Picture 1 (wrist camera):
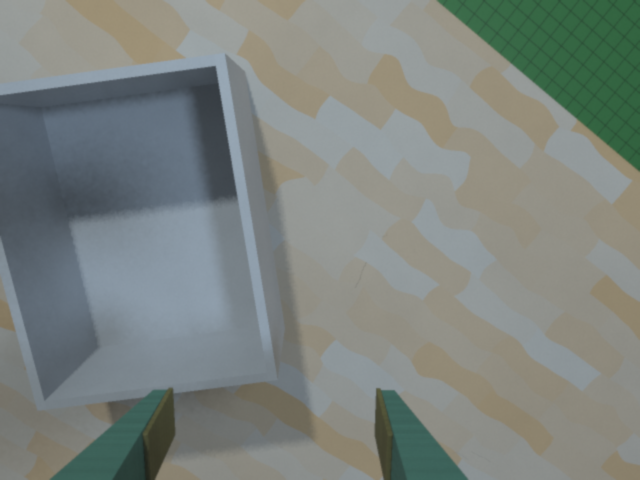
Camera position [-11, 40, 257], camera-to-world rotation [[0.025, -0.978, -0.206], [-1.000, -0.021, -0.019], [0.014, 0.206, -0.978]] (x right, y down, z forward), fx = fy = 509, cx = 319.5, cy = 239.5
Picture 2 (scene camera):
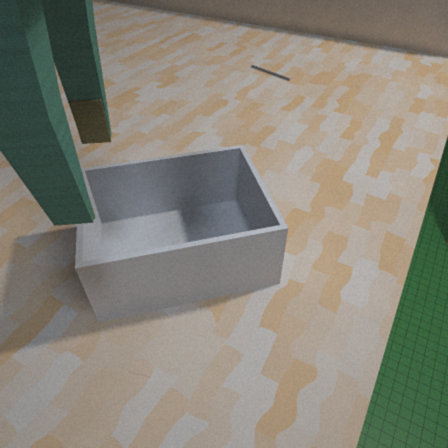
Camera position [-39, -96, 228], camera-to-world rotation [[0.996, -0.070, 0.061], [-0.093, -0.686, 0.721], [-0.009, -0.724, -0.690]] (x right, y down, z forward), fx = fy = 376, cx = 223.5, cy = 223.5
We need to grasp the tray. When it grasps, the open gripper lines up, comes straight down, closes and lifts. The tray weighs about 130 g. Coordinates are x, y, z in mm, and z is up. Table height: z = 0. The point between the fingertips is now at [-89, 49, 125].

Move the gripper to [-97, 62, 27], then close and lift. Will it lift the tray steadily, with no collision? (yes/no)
yes
